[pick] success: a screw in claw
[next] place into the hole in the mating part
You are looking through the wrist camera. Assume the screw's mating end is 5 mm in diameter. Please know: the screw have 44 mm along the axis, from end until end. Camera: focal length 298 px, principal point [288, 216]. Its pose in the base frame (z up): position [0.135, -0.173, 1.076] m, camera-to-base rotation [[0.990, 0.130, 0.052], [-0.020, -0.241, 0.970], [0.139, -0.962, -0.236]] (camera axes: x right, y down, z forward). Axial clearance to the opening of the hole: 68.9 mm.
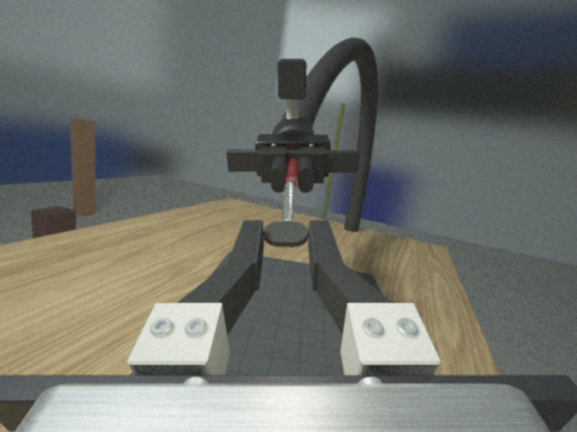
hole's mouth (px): [292, 184]
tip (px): [289, 185]
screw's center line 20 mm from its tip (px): [287, 208]
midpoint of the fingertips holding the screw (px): [286, 233]
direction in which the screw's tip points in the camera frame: [0.04, -0.61, 0.79]
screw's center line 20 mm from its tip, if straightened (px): [289, 203]
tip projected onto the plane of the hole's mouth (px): [291, 146]
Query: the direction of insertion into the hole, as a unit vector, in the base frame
[0.00, 0.96, 0.28]
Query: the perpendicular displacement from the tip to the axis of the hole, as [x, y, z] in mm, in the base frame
[5.0, 8.2, -28.3]
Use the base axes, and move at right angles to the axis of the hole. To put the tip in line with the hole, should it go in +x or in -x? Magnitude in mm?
5.0 mm +x
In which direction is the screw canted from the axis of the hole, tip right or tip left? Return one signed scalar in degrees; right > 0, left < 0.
1
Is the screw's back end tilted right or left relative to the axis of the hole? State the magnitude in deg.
1° left
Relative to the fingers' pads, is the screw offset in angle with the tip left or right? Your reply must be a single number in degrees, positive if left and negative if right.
-3
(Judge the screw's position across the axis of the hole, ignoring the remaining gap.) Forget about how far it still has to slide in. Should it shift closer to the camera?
No
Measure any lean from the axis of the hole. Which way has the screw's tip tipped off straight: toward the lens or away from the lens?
Toward the lens, by 8°.
